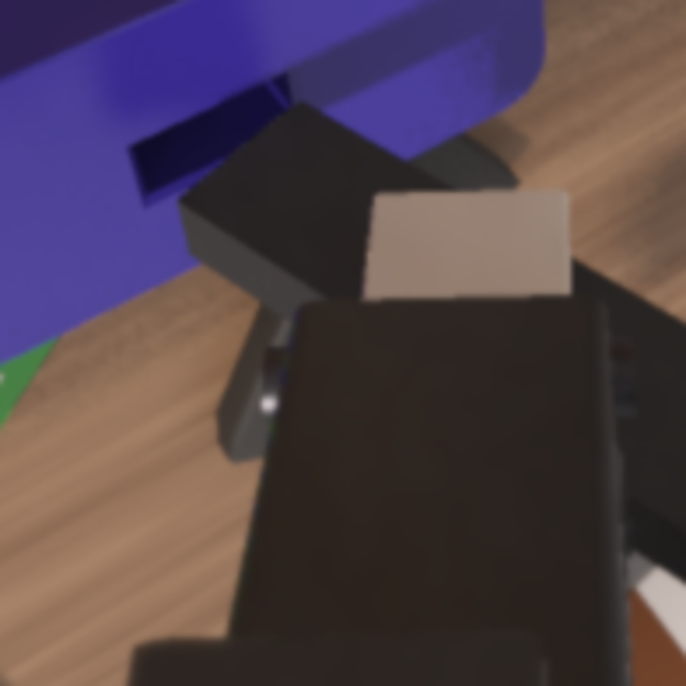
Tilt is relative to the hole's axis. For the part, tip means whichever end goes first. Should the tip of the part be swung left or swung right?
It should be swung right.
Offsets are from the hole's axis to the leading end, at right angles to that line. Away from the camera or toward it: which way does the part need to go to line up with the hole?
away
